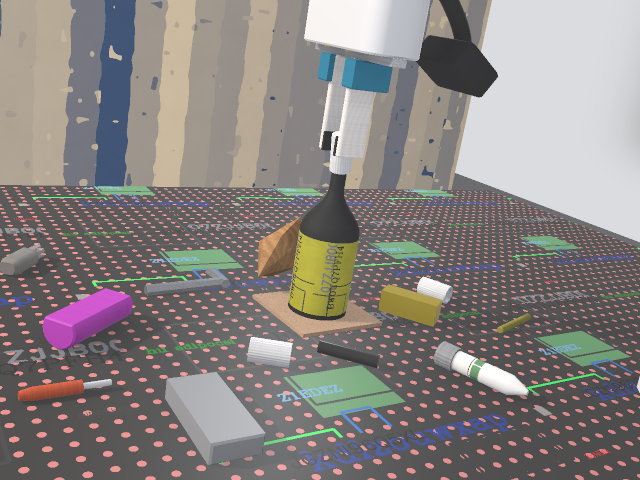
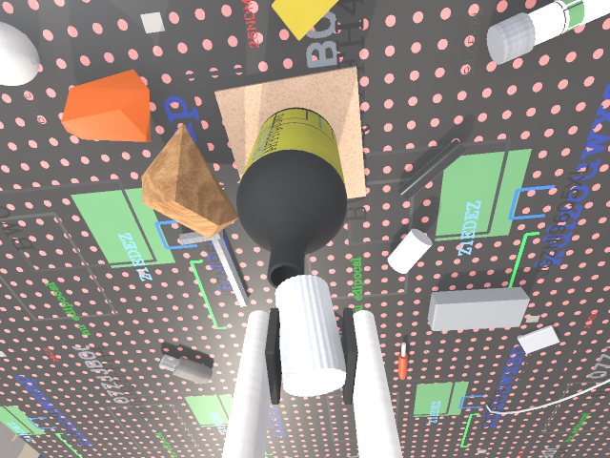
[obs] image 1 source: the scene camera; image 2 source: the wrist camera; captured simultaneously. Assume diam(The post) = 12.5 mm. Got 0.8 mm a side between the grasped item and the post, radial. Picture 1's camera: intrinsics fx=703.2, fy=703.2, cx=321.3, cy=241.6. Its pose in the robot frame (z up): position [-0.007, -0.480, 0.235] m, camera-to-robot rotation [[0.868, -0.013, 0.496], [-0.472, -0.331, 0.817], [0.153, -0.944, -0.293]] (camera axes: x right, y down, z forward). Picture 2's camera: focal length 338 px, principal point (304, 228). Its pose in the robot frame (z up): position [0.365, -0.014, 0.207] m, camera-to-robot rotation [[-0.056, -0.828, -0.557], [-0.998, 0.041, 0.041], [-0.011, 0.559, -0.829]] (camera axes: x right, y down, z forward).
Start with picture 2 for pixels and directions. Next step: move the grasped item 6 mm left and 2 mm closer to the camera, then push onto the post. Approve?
No. Tilt the grasped item's back end 9° left and 9° closer to the camera, pivoting on its leading end. Then make that move, and slide it straight on.
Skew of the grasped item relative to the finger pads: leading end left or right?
left
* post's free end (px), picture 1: (339, 173)
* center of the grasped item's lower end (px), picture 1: (340, 170)
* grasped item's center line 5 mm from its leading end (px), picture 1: (340, 164)
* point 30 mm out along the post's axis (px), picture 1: (345, 136)
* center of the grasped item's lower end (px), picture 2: (301, 291)
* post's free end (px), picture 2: (285, 277)
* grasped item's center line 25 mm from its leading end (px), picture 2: (313, 365)
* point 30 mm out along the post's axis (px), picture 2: (279, 355)
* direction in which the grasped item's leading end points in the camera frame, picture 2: [-0.13, -0.68, 0.72]
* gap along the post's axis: 4 mm
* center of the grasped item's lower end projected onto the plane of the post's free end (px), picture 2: (302, 283)
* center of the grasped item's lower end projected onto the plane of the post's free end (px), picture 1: (339, 174)
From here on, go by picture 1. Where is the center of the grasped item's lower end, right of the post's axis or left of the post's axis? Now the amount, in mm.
0 mm
